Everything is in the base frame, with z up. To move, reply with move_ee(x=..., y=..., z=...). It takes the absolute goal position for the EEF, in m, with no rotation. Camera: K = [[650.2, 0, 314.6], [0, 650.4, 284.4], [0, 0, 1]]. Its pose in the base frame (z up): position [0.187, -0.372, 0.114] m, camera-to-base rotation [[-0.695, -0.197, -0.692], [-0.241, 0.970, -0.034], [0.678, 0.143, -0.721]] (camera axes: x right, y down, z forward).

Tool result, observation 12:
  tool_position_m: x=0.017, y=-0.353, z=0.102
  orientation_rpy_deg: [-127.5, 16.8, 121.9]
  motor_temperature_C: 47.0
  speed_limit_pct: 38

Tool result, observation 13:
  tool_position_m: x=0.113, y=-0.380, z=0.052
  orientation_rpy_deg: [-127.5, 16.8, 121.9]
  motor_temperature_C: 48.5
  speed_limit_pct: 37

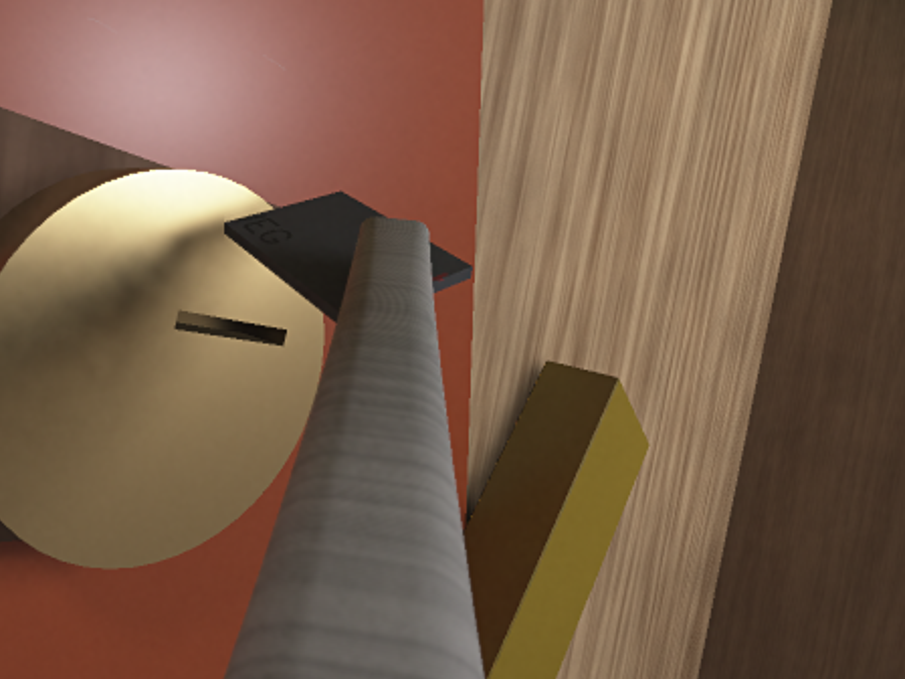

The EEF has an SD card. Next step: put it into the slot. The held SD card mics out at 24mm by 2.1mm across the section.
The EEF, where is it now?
x=0.113, y=-0.380, z=0.052
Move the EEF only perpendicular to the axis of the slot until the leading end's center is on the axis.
move_ee(x=0.111, y=-0.358, z=0.052)
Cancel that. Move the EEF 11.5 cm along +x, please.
move_ee(x=0.228, y=-0.380, z=0.052)
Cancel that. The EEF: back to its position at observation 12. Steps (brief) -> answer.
Now at x=0.113, y=-0.380, z=0.052
Move by x=-0.096, y=0.027, z=0.050
x: 0.113 - 0.096 = 0.017
y: -0.380 + 0.027 = -0.353
z: 0.052 + 0.050 = 0.102
=> move_ee(x=0.017, y=-0.353, z=0.102)
